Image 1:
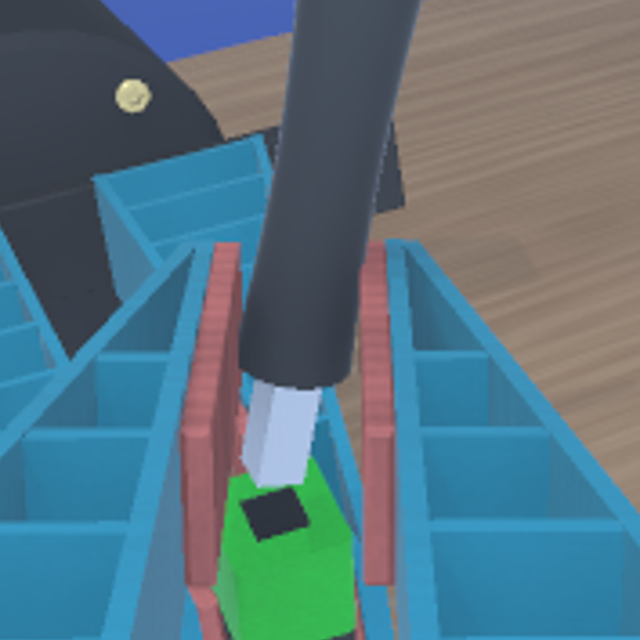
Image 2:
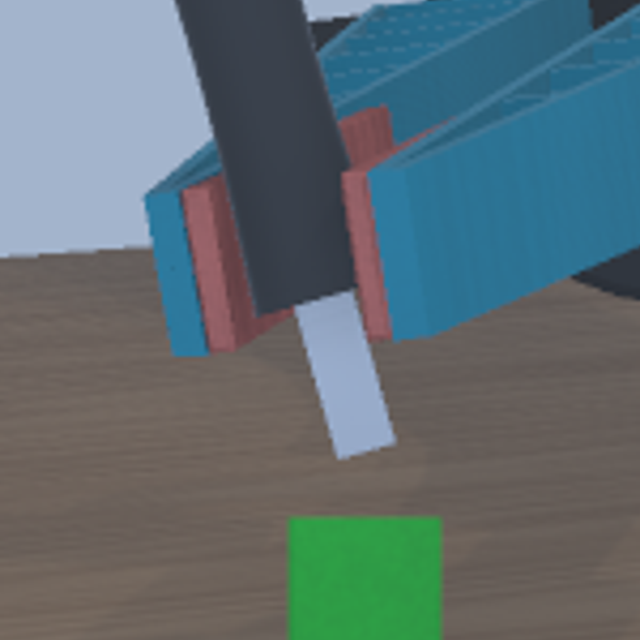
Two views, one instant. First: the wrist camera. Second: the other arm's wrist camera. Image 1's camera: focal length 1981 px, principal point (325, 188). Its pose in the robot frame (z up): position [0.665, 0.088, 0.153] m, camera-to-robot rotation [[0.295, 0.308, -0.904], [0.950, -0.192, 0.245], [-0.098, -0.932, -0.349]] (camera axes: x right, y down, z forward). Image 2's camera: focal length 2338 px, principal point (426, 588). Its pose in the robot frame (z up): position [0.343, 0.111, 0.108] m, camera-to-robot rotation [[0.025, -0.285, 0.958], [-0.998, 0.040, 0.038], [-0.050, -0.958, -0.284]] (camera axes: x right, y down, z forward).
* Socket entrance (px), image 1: (275, 513)
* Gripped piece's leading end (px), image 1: (271, 472)
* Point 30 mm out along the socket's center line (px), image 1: (255, 264)
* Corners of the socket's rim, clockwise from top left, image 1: (239, 501), (291, 486), (310, 524), (257, 541)
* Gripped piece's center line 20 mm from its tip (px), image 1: (308, 274)
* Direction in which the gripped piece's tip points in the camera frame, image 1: [-0.17, 0.90, 0.41]
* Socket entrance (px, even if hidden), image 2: (366, 522)
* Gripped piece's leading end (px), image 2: (366, 449)
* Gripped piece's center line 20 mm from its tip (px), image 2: (291, 186)
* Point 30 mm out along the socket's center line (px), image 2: (367, 120)
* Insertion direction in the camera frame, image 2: [0.00, 1.00, -0.04]
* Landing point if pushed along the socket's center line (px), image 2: (366, 522)
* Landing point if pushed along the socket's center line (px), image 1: (274, 513)
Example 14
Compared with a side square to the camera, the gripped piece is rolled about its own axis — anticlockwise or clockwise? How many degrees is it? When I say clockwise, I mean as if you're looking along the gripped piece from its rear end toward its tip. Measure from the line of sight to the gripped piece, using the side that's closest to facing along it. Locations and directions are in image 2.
Hard to tell from this view: somewhere between 27° clockwise and 7° anticlockwise. A closer look or another angle would help.
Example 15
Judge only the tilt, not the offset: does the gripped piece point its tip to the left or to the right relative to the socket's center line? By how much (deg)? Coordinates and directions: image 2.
Right, 16°
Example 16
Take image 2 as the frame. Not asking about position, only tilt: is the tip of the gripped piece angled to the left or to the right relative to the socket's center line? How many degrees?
Right, 16°
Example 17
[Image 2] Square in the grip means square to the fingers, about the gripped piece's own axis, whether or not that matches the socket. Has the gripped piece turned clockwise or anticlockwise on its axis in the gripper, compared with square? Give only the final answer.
Anticlockwise
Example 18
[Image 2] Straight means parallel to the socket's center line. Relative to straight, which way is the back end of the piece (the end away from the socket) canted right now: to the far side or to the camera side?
Camera side
